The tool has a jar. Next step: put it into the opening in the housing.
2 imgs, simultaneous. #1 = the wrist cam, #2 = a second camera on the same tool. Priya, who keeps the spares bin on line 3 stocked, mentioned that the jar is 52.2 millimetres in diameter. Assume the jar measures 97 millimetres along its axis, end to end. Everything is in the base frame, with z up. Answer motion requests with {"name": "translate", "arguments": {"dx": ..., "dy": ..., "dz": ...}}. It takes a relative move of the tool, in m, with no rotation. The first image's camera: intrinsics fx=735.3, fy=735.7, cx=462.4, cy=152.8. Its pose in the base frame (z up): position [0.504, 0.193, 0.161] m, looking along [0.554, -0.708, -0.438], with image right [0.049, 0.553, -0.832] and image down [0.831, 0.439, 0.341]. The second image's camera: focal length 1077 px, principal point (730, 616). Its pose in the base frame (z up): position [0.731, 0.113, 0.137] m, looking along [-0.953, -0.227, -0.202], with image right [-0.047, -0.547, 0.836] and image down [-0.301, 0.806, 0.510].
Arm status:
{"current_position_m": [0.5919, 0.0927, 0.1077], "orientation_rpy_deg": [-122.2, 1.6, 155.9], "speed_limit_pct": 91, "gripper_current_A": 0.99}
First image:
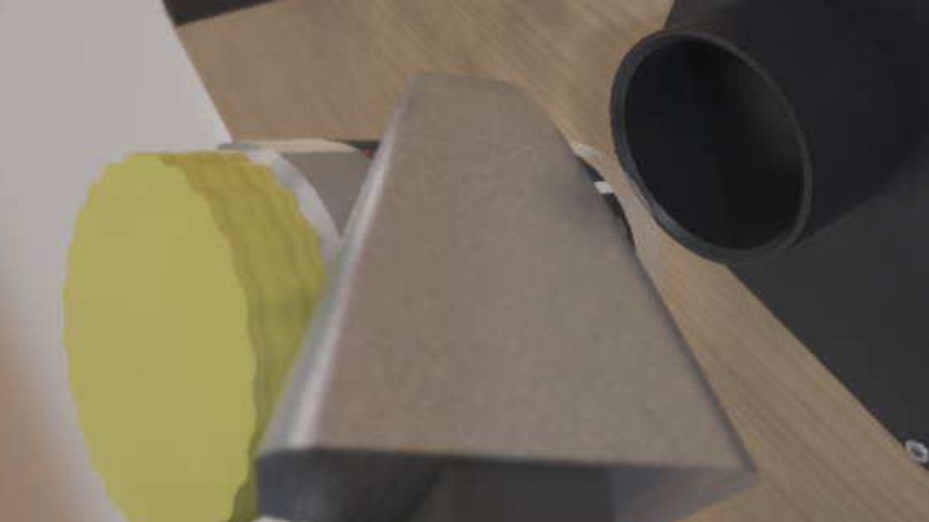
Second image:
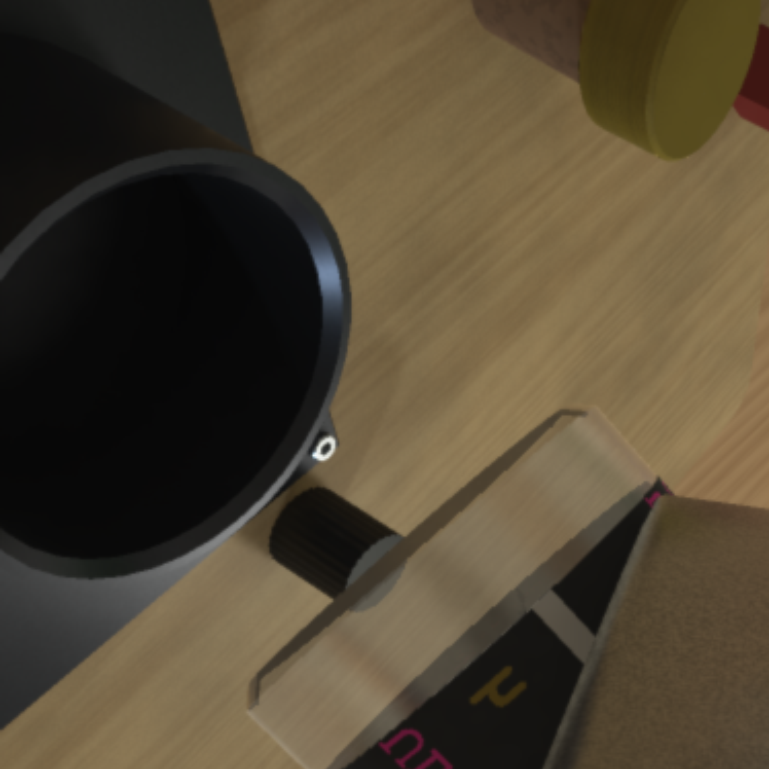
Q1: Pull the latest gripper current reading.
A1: 0.99 A

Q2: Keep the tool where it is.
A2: {"name": "translate", "arguments": {"dx": 0.0000, "dy": 0.0000, "dz": 0.0000}}

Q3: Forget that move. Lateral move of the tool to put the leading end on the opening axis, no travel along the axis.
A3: {"name": "translate", "arguments": {"dx": -0.0087, "dy": -0.0016, "dz": 0.0000}}
